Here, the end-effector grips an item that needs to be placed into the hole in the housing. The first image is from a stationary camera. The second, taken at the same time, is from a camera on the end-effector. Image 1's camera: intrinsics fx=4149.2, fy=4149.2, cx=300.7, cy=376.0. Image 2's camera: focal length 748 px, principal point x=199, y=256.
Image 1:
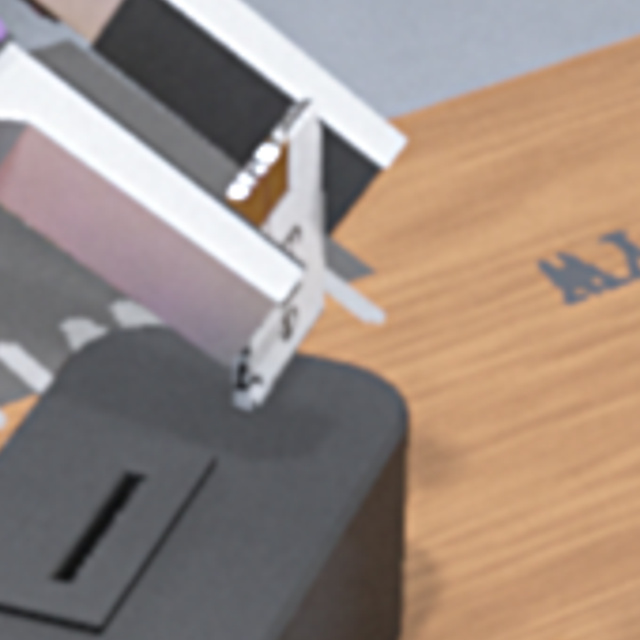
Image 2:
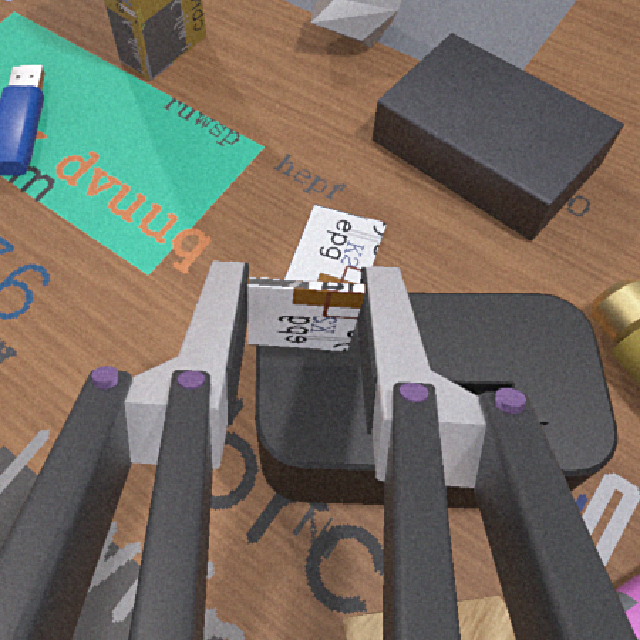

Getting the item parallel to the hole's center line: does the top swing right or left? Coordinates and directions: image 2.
left
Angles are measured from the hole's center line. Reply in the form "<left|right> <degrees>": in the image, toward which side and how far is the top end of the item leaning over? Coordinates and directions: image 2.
right 3.1
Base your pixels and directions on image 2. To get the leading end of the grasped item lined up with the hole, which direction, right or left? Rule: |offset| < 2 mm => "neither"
right
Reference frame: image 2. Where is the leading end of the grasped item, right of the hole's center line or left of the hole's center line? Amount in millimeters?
38.7 mm left
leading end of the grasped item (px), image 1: x=280, y=360
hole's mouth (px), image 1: x=99, y=523
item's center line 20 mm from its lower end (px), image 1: x=276, y=228
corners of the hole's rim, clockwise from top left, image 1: x=127, y=467, x=146, y=471, x=69, y=582, x=49, y=577
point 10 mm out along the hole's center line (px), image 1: x=97, y=454
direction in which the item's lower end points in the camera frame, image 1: [0.03, 0.81, 0.58]
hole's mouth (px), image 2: x=458, y=387
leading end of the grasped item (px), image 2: x=297, y=344
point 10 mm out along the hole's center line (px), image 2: x=467, y=371
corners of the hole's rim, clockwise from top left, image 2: x=404, y=381, x=512, y=383, x=514, y=394, x=405, y=392
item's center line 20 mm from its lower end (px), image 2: x=302, y=309
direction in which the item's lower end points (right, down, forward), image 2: [0.06, 0.49, 0.87]
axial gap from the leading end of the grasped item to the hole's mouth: 2.7 mm
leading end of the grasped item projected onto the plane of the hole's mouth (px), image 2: x=297, y=348
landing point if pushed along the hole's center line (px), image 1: x=280, y=378
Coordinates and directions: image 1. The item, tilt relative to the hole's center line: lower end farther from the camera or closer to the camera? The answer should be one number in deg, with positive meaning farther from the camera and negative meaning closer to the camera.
2.1
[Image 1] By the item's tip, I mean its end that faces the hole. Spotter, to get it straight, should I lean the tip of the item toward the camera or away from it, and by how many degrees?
Toward the camera, 2.1°
